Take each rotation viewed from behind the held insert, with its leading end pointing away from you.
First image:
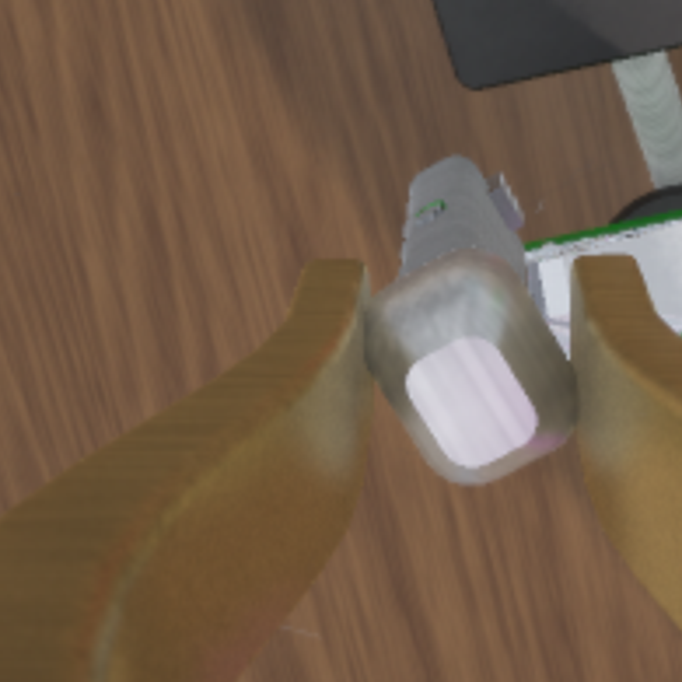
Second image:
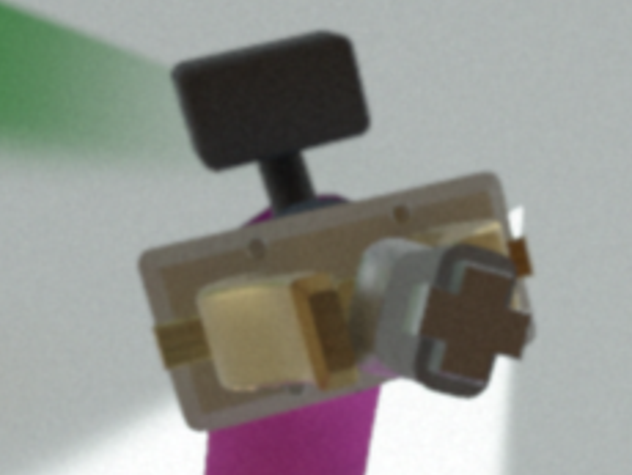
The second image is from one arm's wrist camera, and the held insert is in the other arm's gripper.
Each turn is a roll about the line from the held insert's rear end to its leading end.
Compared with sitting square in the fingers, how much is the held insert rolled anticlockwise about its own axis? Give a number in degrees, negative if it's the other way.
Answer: +29
